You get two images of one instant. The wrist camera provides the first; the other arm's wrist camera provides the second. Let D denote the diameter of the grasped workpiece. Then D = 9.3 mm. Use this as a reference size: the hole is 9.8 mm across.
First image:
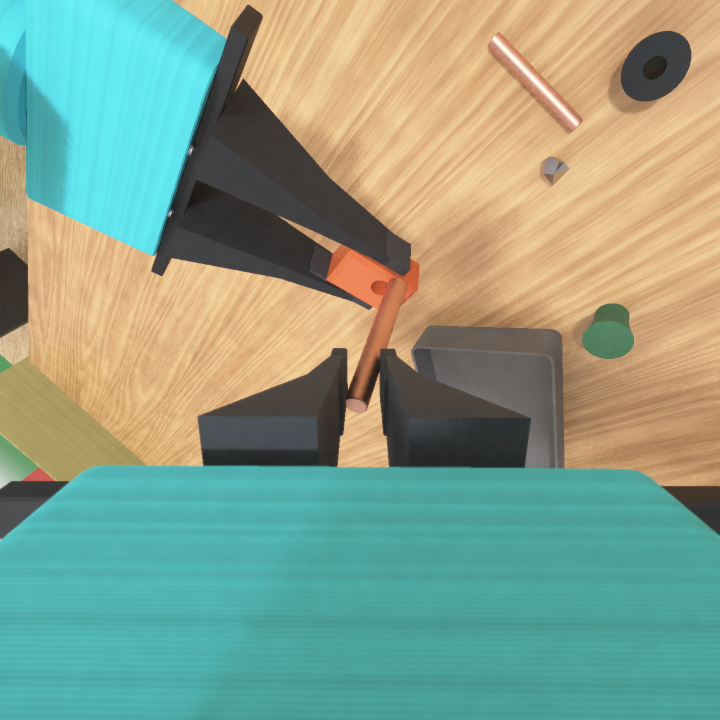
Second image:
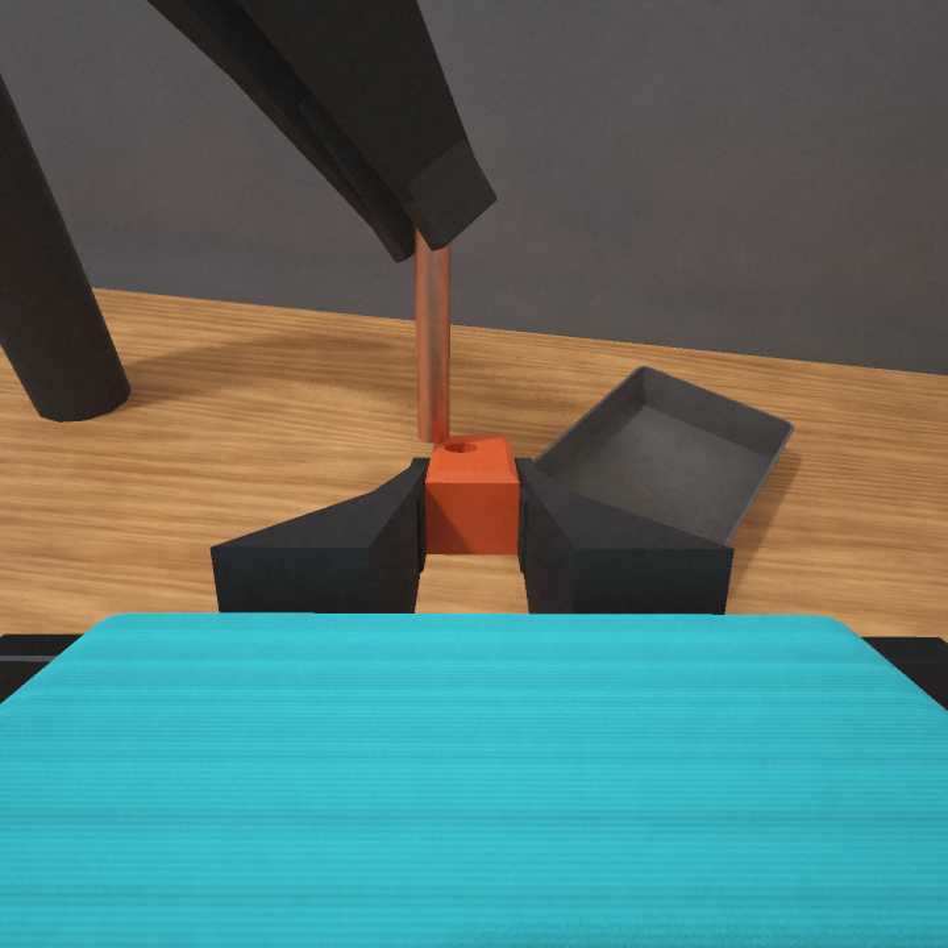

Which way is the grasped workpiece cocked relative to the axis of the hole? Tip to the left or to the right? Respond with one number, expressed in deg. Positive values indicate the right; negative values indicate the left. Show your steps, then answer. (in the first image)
Tip at (397, 285)
50 mm back along its center line: (371, 358)
If it were straight, that would be at (388, 365)
The difference has a component of 17.1 px to the left
At about 2.42 px/mm, that's 17.1 / 2.42 = 7.1 mm
Its rear end leans asin(7.1 / 50) = 8° that way, so its tip points to the right
Answer: 8
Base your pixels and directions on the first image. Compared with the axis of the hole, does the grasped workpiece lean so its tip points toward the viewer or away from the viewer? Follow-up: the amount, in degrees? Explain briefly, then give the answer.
Tip at (397, 285)
50 mm back along its center line: (371, 358)
If it were straight, that would be at (388, 365)
The difference has a component of 4.3 px toward the viewer
At about 1.5 px/mm, that's 4.3 / 1.5 = 2.9 mm
Its rear end leans asin(2.9 / 50) = 3° that way, so its tip points away from the viewer
Answer: Away, 3°
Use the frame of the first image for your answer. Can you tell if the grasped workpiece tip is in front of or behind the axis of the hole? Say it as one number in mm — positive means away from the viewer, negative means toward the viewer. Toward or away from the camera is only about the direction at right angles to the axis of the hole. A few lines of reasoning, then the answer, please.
The first image: tip at (397, 285), hole at (380, 287)
The second image: tip at (433, 437), hole at (461, 447)
Let g be the gap along the axis, d the offset away from the first image's camera, and s the offset to the right in the first image
s ≈ 8.0 mm
In the first image it looks -2.5 mm out along the axis: 0.67 g + 0.74 d - 0.02 s = -2.5
In the second image it looks 3.1 mm out along the axis: 0.96 g + 0.14 d + 0.24 s = 3.1
Solving: g = 1.9 mm, d = -4.9 mm
Answer: -4.9
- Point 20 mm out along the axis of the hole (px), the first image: (376, 316)
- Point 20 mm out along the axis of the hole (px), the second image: (461, 378)
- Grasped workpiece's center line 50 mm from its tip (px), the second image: (432, 257)
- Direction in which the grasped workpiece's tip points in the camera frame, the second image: [-0.03, 0.88, 0.48]
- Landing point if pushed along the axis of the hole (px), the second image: (433, 443)
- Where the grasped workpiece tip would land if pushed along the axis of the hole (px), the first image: (397, 282)
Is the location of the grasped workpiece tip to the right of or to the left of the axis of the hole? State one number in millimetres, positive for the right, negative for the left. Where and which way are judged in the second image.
-8.1
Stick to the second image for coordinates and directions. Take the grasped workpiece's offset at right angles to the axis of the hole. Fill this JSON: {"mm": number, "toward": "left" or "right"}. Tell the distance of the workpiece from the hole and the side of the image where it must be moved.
{"mm": 8.1, "toward": "right"}
